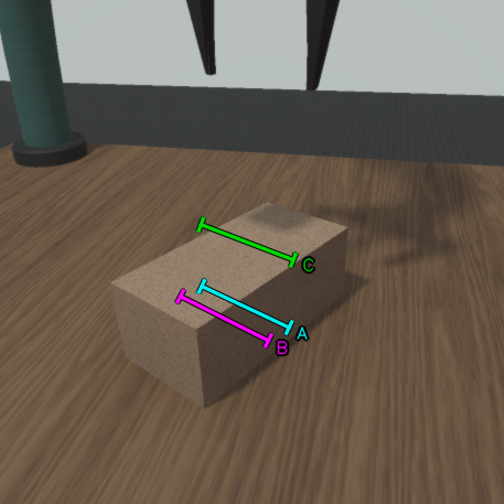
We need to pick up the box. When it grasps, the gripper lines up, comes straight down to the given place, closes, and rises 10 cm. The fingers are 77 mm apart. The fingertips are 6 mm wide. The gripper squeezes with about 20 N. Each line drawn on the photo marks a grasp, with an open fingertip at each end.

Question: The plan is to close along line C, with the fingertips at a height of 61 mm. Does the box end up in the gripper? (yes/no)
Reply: no
